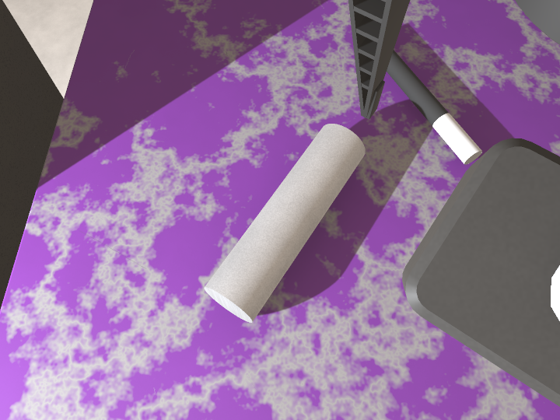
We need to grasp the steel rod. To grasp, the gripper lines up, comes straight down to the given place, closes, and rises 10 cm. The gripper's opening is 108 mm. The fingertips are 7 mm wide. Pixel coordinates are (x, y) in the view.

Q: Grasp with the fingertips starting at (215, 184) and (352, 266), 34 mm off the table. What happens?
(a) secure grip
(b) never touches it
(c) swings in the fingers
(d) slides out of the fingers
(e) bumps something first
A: d
